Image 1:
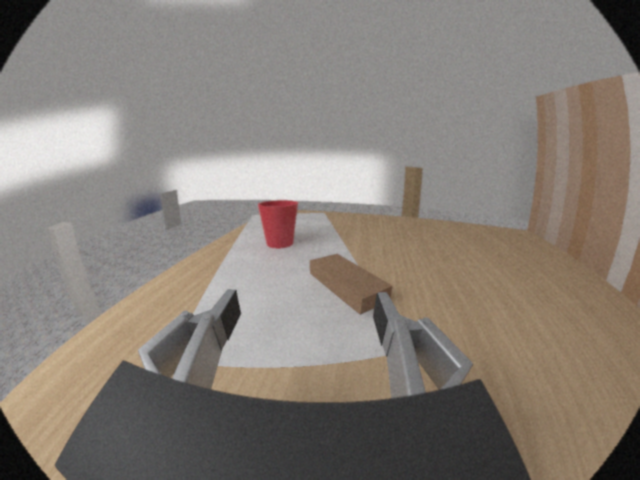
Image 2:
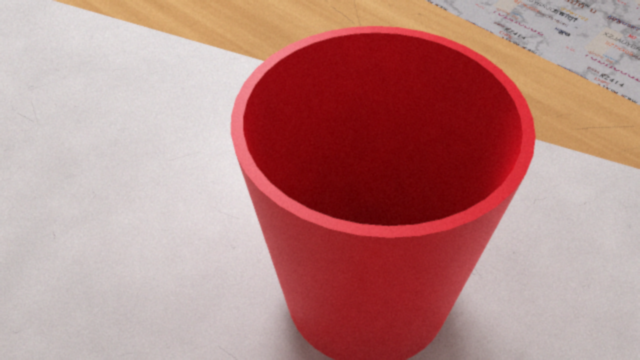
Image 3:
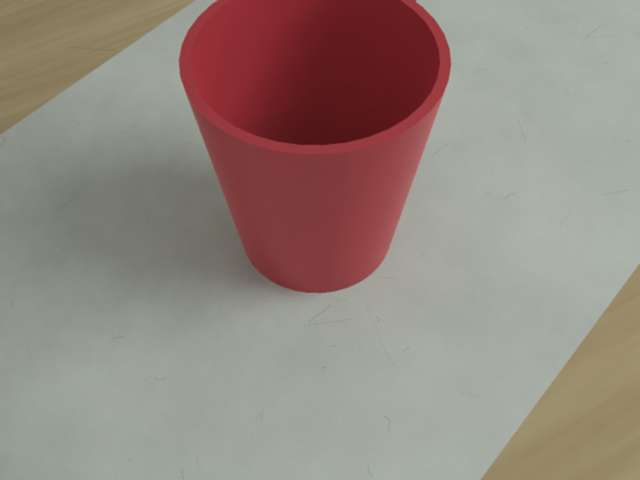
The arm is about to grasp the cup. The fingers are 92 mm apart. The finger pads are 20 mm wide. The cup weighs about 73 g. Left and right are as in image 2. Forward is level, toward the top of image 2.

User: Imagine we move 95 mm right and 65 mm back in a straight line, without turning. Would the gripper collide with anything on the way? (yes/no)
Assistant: no
